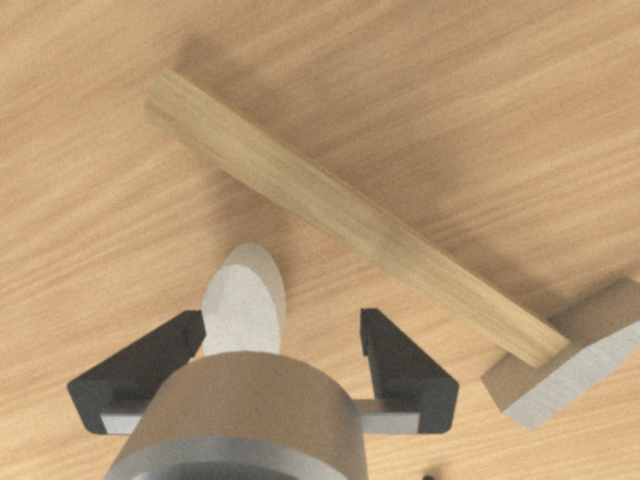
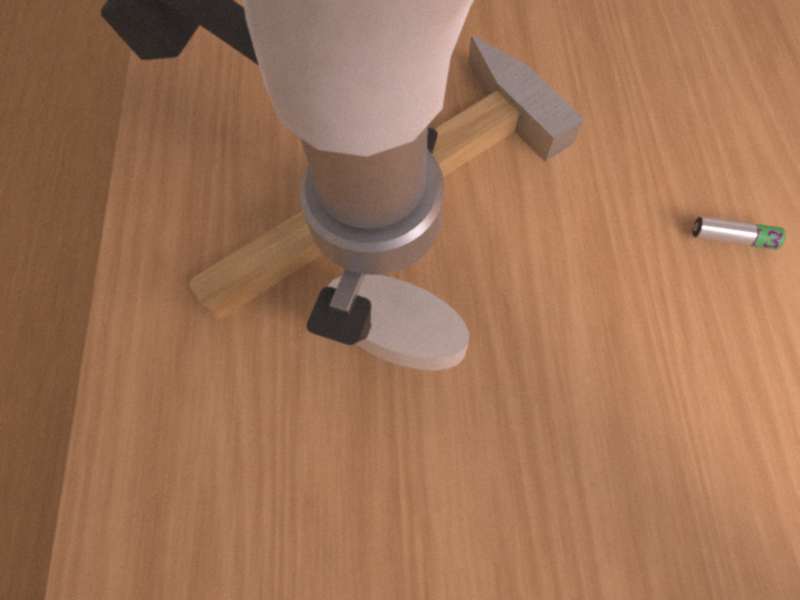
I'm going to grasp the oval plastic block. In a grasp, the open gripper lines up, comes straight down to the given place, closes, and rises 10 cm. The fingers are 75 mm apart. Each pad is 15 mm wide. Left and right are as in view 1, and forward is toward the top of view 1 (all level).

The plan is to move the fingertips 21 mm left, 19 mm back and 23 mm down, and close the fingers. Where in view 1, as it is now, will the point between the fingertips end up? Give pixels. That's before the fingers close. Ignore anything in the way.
[252, 323]

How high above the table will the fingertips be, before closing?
13 mm

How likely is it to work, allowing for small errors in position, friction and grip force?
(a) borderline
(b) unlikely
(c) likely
c
